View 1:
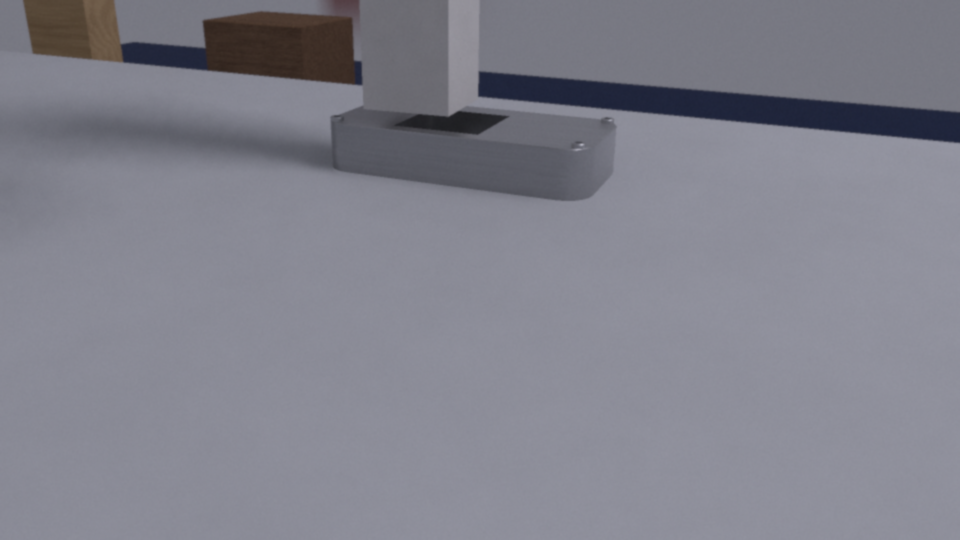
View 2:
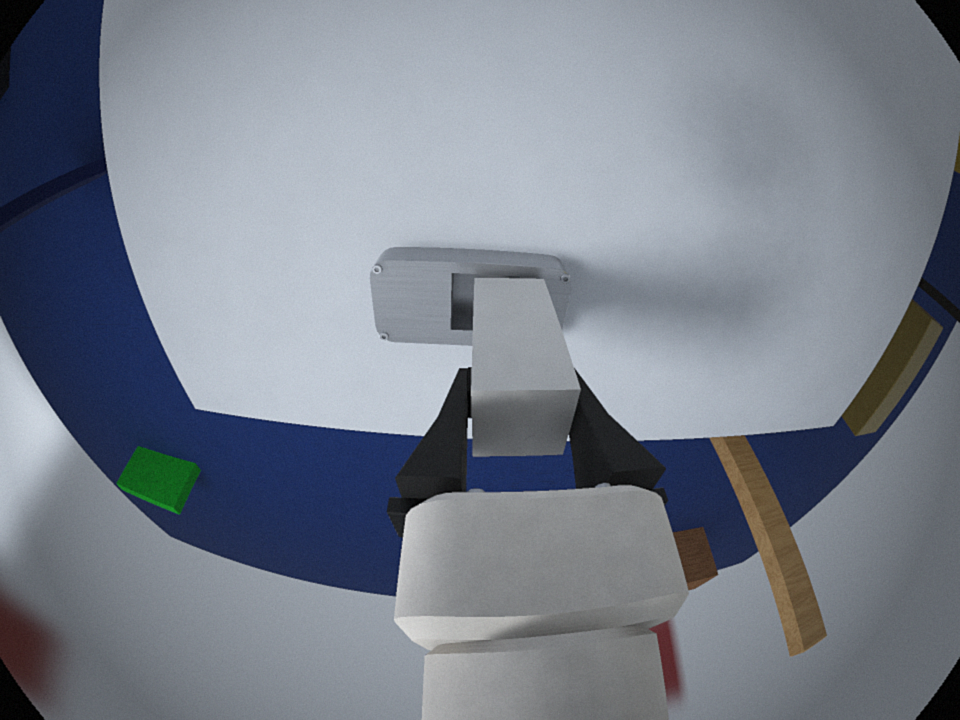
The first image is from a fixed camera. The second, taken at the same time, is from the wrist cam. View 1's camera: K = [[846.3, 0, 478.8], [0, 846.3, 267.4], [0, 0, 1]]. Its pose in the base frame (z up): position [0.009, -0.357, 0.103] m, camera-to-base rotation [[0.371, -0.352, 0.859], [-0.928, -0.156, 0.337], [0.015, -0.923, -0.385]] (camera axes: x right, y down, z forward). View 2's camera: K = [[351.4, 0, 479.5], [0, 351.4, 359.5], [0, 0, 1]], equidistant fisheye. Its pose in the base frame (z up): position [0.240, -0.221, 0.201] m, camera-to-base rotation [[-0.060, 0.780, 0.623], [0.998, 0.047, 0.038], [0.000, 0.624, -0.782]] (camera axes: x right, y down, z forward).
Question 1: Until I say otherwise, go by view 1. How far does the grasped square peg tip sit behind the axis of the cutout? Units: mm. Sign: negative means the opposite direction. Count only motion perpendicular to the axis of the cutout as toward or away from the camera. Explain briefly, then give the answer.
View 1: tip at (422, 103), cutout at (453, 120)
View 2: tip at (508, 308), cutout at (483, 304)
Let g be the gap along the axis, d the offset away from view 1's camera, and s the offset to the right in view 1
s ≈ -13.3 mm
In view 1 it looks 7.1 mm out along the axis: 0.98 g + 0.22 d = 7.1
In view 2 it looks 2.5 mm out along the axis: 0.49 g + 0.82 d + 0.29 s = 2.5
Solving: g = 6.4 mm, d = 4.0 mm
Answer: +4.0

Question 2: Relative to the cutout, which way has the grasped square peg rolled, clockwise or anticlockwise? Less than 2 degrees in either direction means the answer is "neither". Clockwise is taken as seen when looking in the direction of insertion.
Anticlockwise

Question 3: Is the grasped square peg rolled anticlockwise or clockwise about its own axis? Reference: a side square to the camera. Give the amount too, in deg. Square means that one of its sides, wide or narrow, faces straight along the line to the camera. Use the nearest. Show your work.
Across its tip, its midline runs from (382, 100) to (463, 107)
Square to the camera, that would run from (378, 103) to (466, 104)
So it's rolled about 22° clockwise
Answer: 22 degrees clockwise
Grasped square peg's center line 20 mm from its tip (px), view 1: (422, 56)
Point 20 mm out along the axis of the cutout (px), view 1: (453, 74)
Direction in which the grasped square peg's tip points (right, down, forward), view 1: [-0.01, 0.92, 0.38]
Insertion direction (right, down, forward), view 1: [-0.01, 0.92, 0.38]
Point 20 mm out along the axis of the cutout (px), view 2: (484, 322)
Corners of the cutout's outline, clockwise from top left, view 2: (451, 272), (519, 276), (512, 332), (450, 329)
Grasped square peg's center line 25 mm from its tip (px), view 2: (511, 332)
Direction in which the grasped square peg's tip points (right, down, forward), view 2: [0.00, -0.62, 0.78]
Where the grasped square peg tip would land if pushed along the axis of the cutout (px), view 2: (507, 302)
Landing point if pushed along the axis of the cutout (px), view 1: (422, 118)
